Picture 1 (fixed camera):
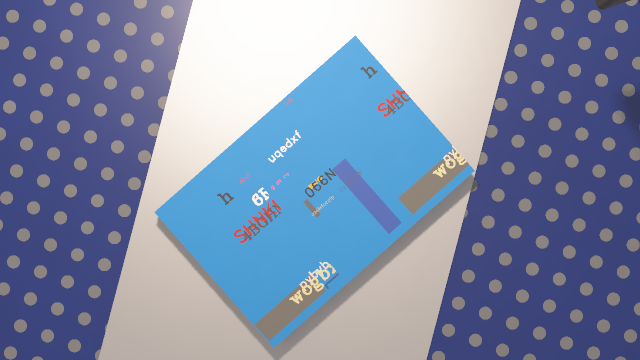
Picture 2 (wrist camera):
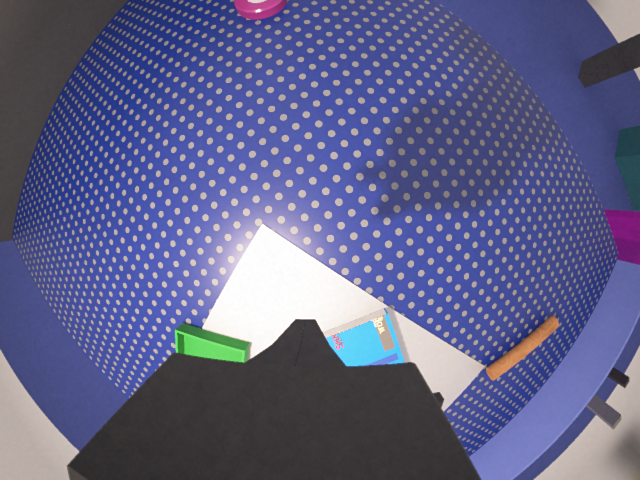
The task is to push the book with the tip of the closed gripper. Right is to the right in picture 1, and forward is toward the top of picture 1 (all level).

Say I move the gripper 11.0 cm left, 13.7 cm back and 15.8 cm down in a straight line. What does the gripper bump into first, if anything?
Nothing
